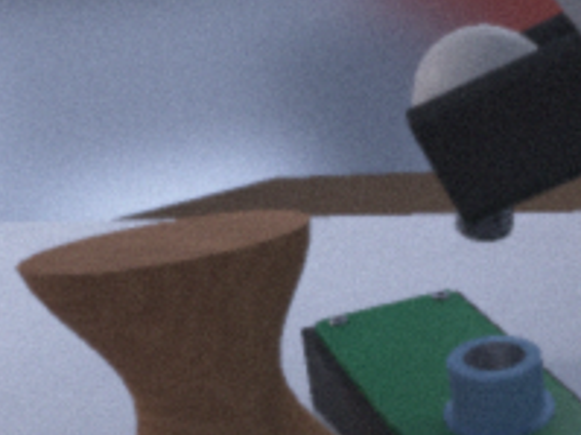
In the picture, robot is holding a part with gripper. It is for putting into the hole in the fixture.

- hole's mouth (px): [494, 355]
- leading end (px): [484, 228]
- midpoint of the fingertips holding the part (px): [459, 140]
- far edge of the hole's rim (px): [493, 341]
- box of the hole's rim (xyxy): [462, 341, 526, 371]
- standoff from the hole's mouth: 2.93 cm
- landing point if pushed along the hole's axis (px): [495, 355]
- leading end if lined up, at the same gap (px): [482, 228]
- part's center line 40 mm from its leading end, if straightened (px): [465, 24]
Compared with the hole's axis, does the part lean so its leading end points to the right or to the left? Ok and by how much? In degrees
left, 6.1°
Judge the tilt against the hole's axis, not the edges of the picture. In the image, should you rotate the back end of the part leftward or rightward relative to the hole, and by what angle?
Leftward, 6.1°
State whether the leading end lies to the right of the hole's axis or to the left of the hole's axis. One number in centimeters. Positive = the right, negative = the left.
0.02
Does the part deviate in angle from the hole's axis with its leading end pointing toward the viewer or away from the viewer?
away
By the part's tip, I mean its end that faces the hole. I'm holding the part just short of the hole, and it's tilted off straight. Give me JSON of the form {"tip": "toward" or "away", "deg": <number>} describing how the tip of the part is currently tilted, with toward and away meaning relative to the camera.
{"tip": "away", "deg": 10.8}
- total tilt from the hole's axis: 12.4°
